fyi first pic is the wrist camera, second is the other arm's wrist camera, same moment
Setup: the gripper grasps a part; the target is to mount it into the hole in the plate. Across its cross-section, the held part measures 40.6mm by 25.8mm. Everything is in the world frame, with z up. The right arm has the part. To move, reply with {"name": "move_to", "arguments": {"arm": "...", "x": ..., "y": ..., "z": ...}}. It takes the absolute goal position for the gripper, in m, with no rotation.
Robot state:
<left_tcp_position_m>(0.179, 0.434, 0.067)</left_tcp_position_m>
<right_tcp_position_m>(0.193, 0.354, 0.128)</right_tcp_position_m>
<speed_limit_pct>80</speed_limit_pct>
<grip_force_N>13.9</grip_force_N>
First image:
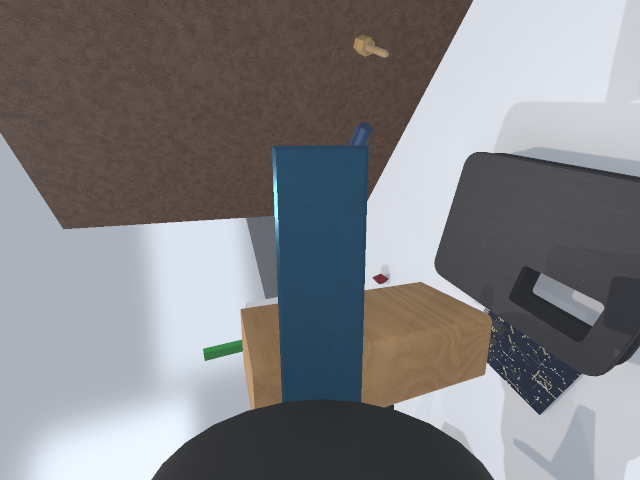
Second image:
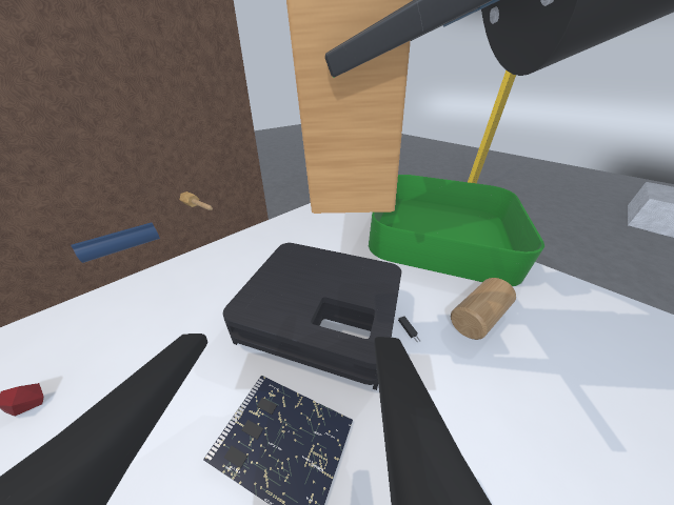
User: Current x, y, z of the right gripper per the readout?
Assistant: (0.193, 0.354, 0.128)

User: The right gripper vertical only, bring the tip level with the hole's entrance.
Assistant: {"name": "move_to", "arguments": {"arm": "right", "x": 0.193, "y": 0.354, "z": 0.045}}

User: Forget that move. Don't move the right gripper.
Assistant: {"name": "move_to", "arguments": {"arm": "right", "x": 0.193, "y": 0.354, "z": 0.128}}
